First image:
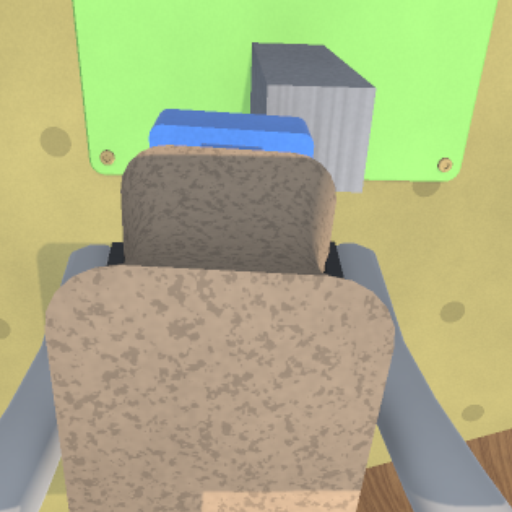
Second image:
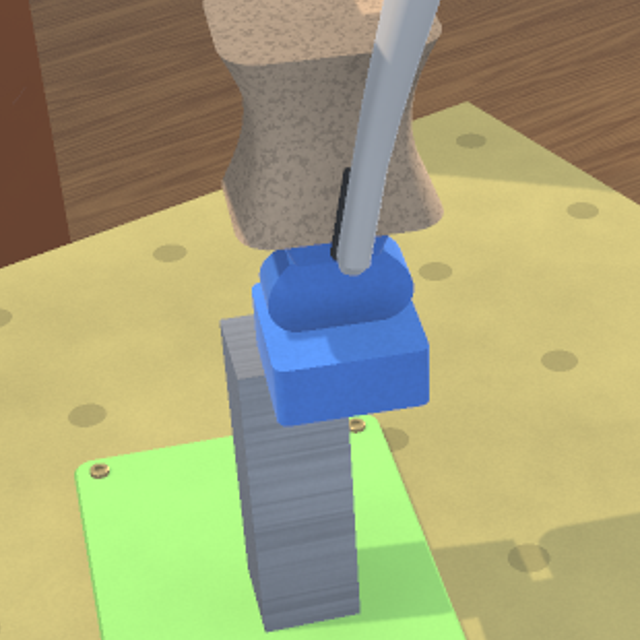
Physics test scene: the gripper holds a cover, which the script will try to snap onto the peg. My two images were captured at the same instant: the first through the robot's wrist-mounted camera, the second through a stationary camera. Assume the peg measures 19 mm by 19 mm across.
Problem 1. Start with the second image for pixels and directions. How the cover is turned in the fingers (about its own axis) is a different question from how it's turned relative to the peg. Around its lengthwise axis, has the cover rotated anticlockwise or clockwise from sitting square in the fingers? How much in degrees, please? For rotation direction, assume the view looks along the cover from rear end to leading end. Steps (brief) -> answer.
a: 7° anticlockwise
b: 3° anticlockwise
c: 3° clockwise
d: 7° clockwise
Across its leading end, its midline runs from [266, 382] to [415, 360]
Square in the fingers, that would run from [267, 384] to [414, 357]
So it's rolled about 3° clockwise
So: c
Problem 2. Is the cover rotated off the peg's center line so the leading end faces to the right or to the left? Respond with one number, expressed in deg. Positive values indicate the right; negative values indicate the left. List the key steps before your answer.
Leading end at [341, 371]
50 mm back along its center line: [326, 110]
If it were straight, that would be at [325, 105]
The difference has a component of 0.8 px to the right
At about 6.58 px/mm, that's 0.8 / 6.58 = 0.1 mm
Its rear end leans asin(0.1 / 50) = 0° that way
So: 0
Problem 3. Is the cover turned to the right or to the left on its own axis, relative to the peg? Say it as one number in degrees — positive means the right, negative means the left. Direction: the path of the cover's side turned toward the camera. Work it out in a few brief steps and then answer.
Across its leading end, its midline runs from [266, 382] to [415, 360]
Matched to the peg, that would run from [267, 383] to [414, 358]
So it's rolled about 2° to the left
So: -2
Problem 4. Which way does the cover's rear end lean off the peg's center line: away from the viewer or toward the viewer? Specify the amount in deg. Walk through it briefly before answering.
Leading end at [341, 371]
50 mm back along its center line: [326, 110]
If it were straight, that would be at [325, 105]
The difference has a component of 4.0 px toward the viewer
At about 3.06 px/mm, that's 4.0 / 3.06 = 1.3 mm
Its rear end leans asin(1.3 / 50) = 1° that way, so its leading end points away from the viewer
So: 1° toward
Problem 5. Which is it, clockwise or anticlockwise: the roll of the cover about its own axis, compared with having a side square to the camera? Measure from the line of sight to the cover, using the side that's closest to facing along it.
Anticlockwise
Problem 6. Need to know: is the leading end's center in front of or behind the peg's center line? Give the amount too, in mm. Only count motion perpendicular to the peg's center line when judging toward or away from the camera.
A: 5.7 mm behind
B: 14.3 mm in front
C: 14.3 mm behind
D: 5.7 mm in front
B
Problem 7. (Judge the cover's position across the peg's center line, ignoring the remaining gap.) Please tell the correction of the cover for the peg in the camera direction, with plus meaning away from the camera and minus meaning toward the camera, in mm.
+14.3 mm
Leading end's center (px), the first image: [230, 184]
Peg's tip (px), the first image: [317, 141]
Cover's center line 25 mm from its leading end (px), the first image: [227, 241]
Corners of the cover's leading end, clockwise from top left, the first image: [158, 107], [308, 117], [292, 251], [160, 244]
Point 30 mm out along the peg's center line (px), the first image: [348, 200]
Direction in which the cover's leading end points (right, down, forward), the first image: [-0.02, -0.50, 0.87]
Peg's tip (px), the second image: [281, 340]
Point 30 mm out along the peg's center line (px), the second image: [268, 192]
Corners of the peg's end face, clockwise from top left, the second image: [219, 319], [322, 303], [345, 361], [237, 379]
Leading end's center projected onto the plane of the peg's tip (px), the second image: [342, 383]
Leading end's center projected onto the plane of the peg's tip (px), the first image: [229, 179]
